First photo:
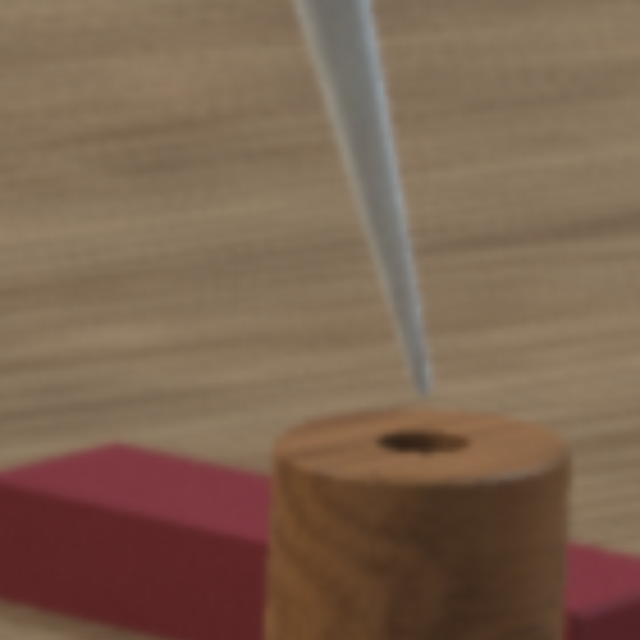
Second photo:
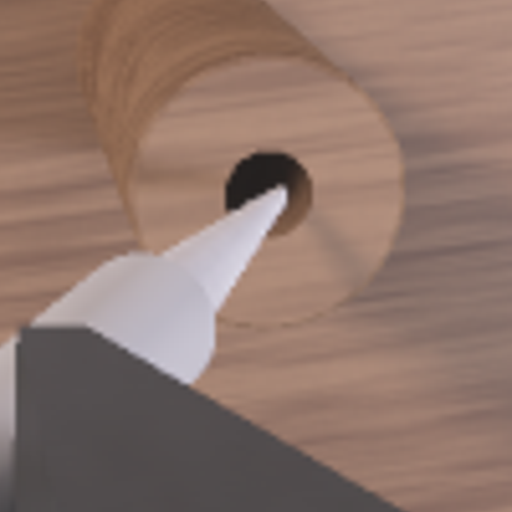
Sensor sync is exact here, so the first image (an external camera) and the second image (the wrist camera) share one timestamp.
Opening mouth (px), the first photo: (423, 442)
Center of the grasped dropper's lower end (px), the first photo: (424, 392)
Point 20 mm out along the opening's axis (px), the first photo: (438, 124)
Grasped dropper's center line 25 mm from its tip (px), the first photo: (338, 26)
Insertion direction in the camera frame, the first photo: [-0.06, 1.00, 0.07]
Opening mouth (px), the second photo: (268, 194)
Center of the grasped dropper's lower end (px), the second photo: (279, 195)
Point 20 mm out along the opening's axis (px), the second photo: (313, 259)
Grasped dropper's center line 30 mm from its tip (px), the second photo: (171, 300)
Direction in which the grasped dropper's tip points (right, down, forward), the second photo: [0.31, -0.15, 0.94]
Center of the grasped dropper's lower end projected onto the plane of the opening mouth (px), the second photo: (273, 186)
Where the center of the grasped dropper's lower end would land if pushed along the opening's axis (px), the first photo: (422, 440)
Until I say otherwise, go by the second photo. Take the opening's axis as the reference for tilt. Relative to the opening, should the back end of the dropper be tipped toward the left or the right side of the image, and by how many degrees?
Toward the right side, 19 degrees
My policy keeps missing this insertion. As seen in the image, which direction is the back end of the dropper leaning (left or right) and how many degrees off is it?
Left, 19 degrees
